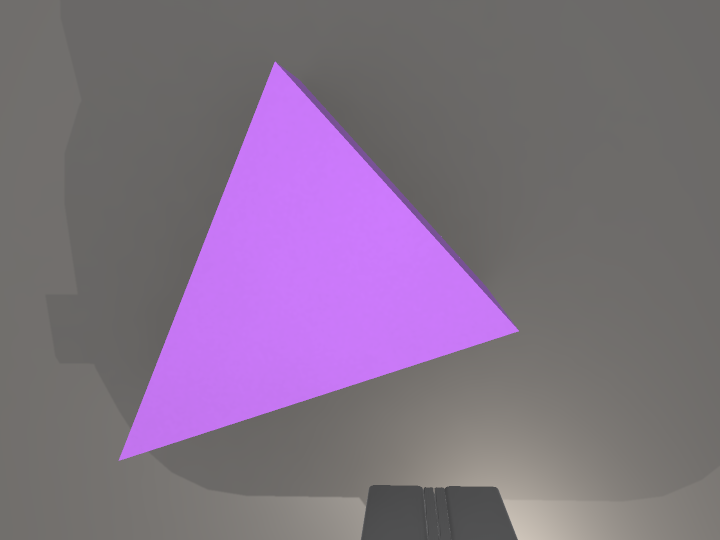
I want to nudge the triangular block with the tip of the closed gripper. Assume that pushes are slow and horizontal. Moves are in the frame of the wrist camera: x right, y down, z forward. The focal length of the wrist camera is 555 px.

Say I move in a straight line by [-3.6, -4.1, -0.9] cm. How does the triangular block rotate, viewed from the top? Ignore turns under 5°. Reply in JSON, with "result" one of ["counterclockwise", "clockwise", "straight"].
{"result": "clockwise"}
